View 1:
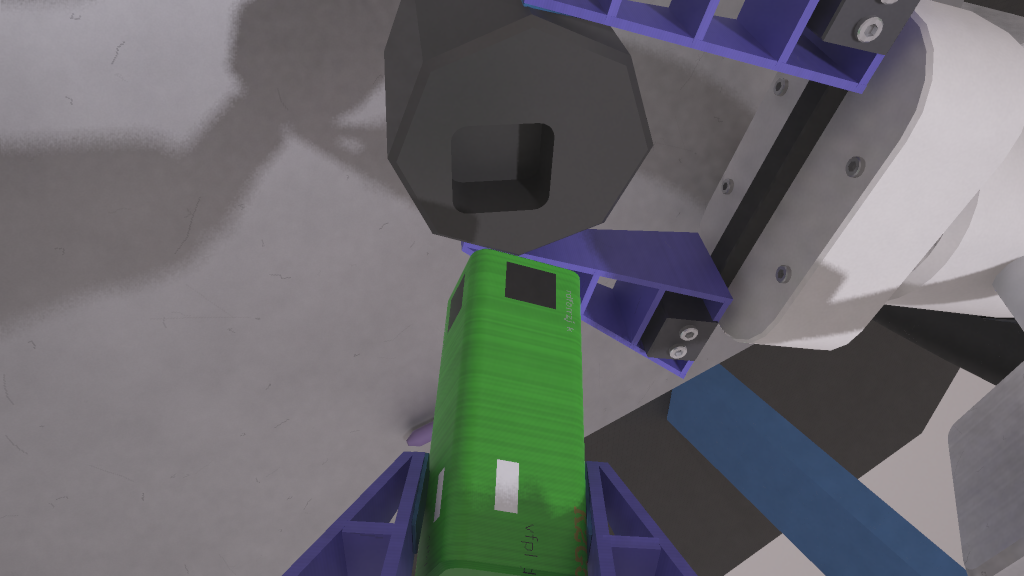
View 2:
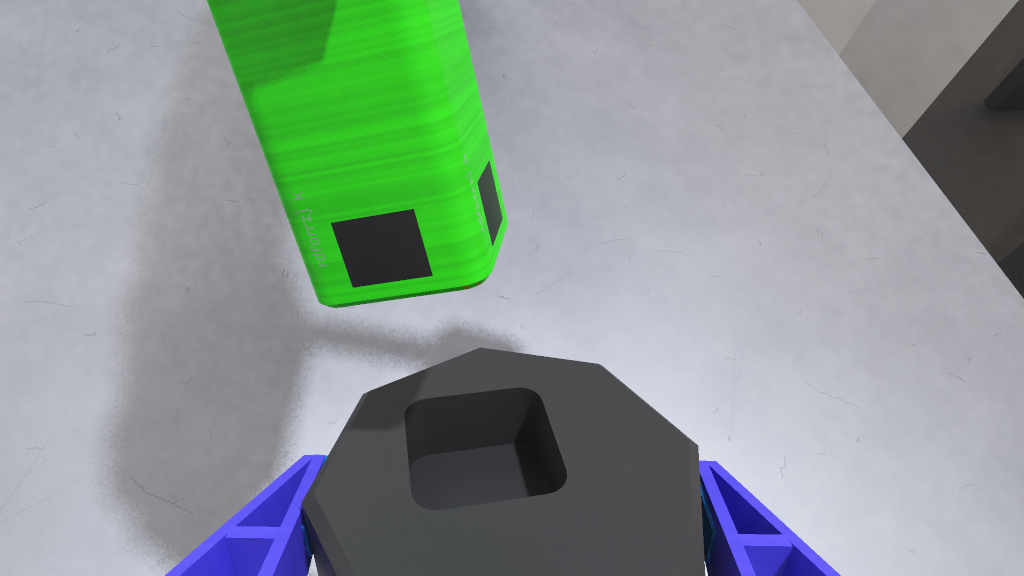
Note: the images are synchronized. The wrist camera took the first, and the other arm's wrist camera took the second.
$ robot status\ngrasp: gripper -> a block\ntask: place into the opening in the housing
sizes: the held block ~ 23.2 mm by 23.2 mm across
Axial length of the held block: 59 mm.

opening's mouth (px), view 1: [502, 170]
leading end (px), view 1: [511, 288]
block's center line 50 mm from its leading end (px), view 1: [500, 530]
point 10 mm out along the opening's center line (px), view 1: [508, 193]
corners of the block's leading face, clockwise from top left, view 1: [479, 245], [579, 272], [540, 325], [449, 304]
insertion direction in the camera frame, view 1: [-0.15, -0.67, 0.73]
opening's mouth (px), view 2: [481, 442]
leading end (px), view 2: [420, 263]
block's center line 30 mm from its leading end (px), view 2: [354, 36]
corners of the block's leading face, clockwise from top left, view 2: [372, 245], [505, 224], [484, 287], [321, 310]
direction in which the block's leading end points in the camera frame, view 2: [0.21, 0.89, 0.41]
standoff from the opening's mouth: 33.5 mm
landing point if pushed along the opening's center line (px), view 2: [432, 437]
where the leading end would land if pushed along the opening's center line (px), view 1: [491, 198]
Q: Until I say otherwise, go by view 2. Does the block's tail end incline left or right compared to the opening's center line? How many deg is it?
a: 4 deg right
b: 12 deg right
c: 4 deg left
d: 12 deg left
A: d
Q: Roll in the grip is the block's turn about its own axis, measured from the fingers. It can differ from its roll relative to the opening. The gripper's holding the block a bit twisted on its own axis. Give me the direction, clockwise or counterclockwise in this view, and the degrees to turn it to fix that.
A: Counterclockwise, 18°
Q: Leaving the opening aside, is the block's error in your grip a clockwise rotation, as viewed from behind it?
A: Yes
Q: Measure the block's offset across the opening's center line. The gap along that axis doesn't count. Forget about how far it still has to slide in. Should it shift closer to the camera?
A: Yes
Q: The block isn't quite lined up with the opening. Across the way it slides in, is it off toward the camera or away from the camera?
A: away
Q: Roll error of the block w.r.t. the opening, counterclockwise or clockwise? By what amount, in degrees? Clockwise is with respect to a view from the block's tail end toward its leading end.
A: clockwise, 17 deg
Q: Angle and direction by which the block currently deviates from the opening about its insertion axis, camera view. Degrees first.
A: 17° clockwise
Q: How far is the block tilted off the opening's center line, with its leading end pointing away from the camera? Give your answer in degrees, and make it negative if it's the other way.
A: -10
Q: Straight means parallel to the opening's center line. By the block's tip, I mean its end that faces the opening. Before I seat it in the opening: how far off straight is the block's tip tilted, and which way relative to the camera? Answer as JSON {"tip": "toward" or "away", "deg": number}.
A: {"tip": "toward", "deg": 10}
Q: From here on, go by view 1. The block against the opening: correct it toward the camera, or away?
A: toward the camera
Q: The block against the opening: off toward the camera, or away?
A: away
